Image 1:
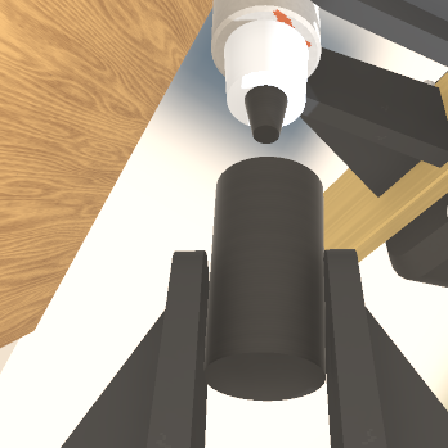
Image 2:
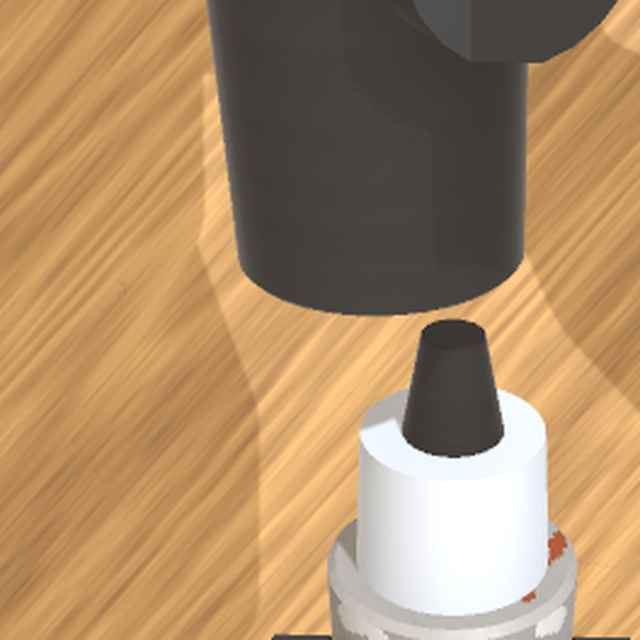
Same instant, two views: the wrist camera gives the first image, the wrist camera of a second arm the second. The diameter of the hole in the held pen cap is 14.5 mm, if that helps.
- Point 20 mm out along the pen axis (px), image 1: x=266, y=243
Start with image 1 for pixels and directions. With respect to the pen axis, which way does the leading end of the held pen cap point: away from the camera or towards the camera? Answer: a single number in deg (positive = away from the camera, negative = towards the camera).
0
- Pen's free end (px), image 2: x=453, y=334
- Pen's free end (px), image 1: x=266, y=134
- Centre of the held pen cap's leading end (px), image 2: x=382, y=253
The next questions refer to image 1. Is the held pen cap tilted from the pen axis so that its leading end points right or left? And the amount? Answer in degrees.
1° right
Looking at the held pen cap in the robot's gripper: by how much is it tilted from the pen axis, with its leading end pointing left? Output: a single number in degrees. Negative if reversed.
-1
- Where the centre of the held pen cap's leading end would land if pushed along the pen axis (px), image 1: x=269, y=156
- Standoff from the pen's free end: 6.7 mm
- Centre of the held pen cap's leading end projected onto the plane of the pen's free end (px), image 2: x=385, y=357
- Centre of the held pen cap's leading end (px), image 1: x=269, y=190
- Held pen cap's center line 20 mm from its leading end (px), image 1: x=266, y=302
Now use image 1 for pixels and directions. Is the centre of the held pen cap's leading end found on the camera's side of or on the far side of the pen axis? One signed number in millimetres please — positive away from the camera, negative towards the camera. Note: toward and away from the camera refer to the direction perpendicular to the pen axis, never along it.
5.1
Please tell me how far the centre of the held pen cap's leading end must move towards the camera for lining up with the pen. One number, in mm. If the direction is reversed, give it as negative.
5.1
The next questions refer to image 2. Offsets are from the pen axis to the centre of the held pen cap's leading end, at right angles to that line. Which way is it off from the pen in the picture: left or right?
Left
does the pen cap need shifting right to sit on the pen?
yes
